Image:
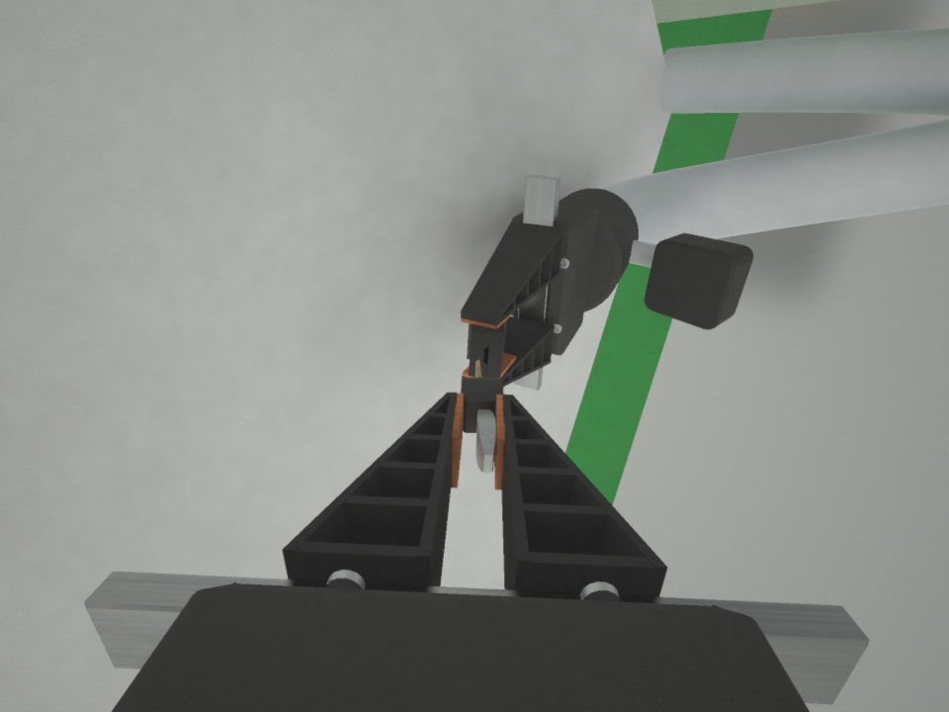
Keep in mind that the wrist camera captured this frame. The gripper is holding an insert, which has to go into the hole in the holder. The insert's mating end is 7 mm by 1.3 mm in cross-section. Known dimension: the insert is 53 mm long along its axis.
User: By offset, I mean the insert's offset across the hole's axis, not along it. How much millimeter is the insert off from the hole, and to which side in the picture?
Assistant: 3 mm to the left
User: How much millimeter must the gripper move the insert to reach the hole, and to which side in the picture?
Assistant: 3 mm to the right
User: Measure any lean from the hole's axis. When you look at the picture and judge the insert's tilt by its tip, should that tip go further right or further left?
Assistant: The tip should go further right.
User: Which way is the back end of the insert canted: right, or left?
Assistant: It's canted right.
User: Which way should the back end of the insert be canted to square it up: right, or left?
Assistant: It should be canted left.
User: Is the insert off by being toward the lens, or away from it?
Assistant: Away from the lens, 2 mm.
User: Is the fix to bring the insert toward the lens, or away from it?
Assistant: Toward the lens, 2 mm.
